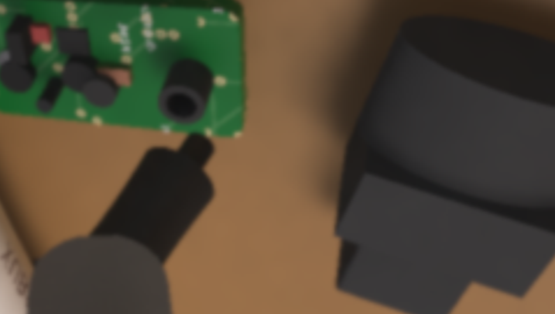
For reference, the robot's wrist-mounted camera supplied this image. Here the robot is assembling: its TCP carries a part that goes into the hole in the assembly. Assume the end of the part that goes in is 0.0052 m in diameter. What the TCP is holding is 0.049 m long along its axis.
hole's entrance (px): [181, 105]
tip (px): [201, 143]
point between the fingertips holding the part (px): [99, 296]
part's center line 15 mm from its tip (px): [154, 209]
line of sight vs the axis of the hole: 41 degrees
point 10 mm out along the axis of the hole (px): [168, 141]
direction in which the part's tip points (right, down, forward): [0.55, -0.64, 0.54]
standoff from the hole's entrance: 15.9 mm
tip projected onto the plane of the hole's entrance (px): [220, 84]
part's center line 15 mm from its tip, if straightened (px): [180, 208]
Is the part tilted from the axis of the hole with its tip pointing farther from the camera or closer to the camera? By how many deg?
13 degrees closer
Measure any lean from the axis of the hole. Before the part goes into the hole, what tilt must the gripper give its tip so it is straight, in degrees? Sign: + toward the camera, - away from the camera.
-13°
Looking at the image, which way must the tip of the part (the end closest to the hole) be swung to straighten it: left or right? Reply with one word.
left
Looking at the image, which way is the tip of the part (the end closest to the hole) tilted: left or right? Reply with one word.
right
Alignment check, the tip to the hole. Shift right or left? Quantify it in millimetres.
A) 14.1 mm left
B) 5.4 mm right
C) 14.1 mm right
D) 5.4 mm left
D
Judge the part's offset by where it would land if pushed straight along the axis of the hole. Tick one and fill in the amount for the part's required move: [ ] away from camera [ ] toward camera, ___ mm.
Away from camera, 7.7 mm
